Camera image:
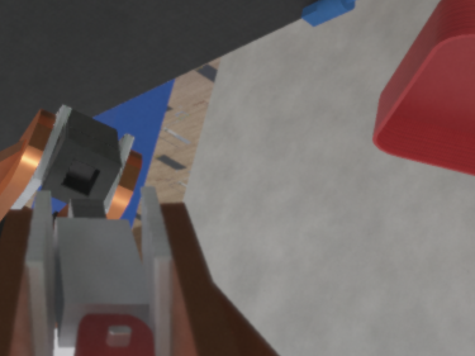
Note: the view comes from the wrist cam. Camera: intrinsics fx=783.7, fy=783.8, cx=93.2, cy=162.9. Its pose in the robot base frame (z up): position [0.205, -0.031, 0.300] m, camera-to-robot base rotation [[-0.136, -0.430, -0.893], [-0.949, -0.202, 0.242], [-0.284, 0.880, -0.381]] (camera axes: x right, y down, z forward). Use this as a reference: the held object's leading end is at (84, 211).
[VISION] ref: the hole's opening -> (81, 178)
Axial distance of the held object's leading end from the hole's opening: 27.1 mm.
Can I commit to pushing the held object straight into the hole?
No. Tilt the held object's tail end 6 degrees left and 14 degrees closer to the camera, pivoting on its tip. Turn it 19 degrees clockwise, as seen from its tail end. Move the held object 1 mm left and 4 mm farther from the camera. Then guide it straight in.

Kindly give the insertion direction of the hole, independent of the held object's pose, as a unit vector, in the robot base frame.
[-0.70, 0.31, -0.64]

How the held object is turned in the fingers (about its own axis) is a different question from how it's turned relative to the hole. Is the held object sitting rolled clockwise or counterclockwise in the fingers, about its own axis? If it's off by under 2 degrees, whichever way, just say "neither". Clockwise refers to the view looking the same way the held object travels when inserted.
clockwise

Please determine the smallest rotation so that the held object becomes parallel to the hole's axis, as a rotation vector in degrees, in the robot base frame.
[-2, 12, 8]

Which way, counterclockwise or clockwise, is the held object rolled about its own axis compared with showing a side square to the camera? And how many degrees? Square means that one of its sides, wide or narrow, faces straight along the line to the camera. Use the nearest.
clockwise, 16 degrees
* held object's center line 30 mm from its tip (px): (108, 341)
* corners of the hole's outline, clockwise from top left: (74, 159), (100, 171), (88, 196), (61, 184)
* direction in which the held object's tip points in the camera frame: [-0.12, -0.54, 0.83]
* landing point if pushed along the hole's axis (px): (84, 160)
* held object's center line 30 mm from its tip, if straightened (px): (84, 299)
